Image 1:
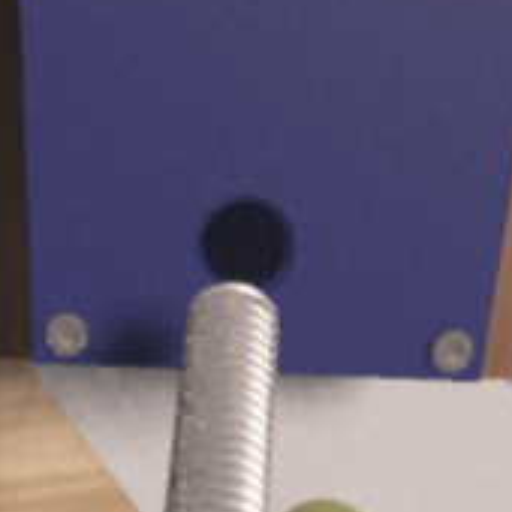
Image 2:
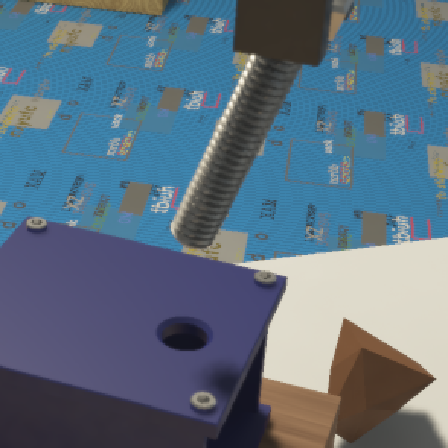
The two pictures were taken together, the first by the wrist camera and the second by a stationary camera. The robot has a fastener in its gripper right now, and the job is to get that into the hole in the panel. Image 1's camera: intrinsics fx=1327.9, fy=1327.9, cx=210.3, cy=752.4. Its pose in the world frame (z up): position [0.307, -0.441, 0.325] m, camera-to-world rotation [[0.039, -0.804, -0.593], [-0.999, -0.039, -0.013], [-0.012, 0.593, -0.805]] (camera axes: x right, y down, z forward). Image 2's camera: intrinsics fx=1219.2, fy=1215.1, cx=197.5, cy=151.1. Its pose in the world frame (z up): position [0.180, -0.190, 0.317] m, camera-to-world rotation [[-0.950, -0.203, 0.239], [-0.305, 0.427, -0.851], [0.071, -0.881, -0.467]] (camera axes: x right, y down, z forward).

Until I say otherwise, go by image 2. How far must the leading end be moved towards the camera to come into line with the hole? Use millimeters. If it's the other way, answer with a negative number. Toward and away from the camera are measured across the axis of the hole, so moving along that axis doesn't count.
-2
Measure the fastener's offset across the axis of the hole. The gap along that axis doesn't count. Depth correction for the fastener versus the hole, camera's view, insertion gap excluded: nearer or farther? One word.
farther
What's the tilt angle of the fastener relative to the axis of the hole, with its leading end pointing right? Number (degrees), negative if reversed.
-17
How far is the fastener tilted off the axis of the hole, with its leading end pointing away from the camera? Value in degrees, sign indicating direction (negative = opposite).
7
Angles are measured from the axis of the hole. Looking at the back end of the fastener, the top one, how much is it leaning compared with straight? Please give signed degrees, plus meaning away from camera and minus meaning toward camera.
-7°
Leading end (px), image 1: (232, 320)
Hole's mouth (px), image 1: (243, 248)
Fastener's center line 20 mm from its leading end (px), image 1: (223, 424)
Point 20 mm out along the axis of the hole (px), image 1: (244, 291)
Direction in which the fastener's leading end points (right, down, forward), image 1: [0.06, -0.81, 0.58]
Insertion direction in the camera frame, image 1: [0.01, -0.59, 0.81]
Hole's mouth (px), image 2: (184, 333)
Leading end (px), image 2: (191, 234)
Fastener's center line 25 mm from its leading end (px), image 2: (227, 161)
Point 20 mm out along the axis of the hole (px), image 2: (189, 271)
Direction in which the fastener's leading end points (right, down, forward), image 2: [-0.35, 0.76, 0.55]
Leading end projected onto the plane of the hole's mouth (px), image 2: (183, 336)
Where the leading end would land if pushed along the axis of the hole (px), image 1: (232, 248)
